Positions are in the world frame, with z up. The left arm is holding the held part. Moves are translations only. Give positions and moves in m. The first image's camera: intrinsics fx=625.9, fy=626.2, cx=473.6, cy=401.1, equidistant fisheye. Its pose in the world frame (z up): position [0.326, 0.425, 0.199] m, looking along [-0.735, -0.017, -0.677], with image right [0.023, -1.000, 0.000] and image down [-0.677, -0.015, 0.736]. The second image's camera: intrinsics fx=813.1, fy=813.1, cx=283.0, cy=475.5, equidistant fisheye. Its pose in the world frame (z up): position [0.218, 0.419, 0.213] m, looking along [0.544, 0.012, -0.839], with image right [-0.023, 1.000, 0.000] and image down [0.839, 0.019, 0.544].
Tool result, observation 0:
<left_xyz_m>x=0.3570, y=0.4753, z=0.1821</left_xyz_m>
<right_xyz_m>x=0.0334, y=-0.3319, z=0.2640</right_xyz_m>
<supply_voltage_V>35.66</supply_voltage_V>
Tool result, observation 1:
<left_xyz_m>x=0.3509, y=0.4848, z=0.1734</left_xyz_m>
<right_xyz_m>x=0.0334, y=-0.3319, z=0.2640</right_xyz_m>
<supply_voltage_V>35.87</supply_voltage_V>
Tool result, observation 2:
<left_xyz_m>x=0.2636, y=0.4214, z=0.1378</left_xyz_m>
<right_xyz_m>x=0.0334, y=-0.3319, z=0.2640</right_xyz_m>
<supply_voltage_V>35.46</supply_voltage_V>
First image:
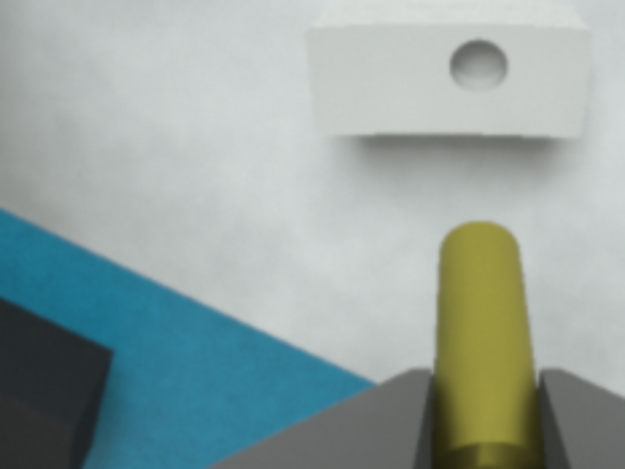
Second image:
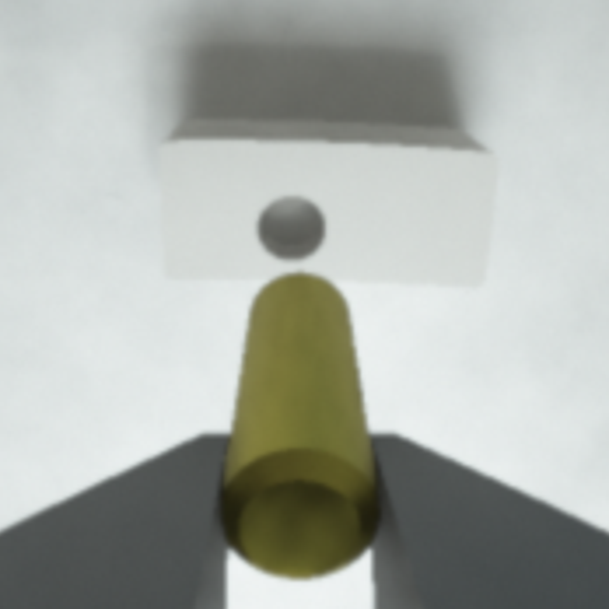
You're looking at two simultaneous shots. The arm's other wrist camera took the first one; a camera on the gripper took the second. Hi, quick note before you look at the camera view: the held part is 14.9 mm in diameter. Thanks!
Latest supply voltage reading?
35.46 V
